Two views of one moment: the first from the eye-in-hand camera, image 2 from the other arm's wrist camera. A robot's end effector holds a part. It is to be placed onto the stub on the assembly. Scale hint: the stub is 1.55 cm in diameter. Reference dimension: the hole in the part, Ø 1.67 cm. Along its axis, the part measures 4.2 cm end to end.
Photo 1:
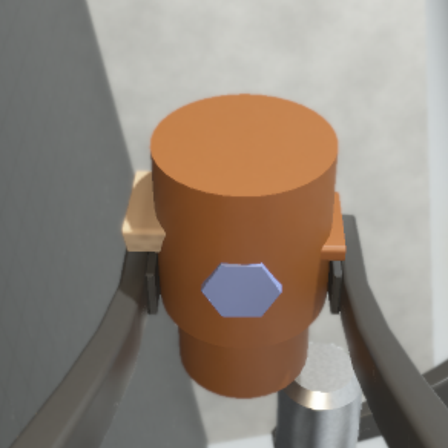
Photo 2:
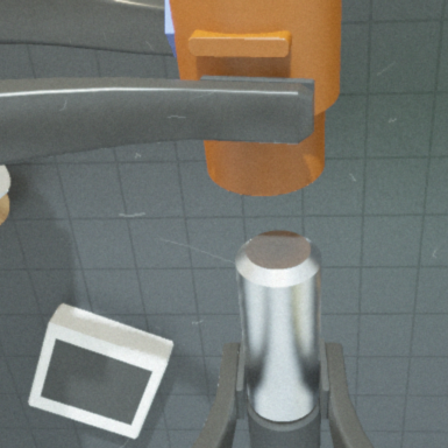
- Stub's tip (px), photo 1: [321, 366]
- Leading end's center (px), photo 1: [243, 347]
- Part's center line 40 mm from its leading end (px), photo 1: [244, 150]
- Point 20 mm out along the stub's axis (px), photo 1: [327, 282]
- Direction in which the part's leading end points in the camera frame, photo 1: [-0.01, 0.84, 0.54]
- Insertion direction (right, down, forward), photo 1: [-0.01, 0.85, 0.52]
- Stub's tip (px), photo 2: [278, 249]
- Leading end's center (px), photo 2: [266, 165]
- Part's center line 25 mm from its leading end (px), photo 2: [257, 25]
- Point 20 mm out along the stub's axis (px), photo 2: [274, 147]
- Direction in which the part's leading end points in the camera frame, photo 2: [0.04, 0.76, 0.65]
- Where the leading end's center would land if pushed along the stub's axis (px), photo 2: [268, 204]
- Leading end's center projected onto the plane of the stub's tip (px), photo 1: [243, 383]
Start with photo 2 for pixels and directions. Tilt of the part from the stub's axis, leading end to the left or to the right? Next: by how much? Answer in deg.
Right, 1 degree
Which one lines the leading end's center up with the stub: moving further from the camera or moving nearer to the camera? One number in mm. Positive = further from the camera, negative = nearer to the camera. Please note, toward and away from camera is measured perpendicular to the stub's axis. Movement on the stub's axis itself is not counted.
-14
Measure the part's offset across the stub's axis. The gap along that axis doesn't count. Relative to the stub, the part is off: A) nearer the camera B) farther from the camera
B
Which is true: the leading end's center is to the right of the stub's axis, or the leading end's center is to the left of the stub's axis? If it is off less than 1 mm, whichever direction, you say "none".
Left
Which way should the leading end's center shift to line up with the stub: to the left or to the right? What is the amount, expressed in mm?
Right, 2 mm
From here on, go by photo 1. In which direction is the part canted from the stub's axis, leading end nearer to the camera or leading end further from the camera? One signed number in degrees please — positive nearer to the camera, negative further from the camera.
-1
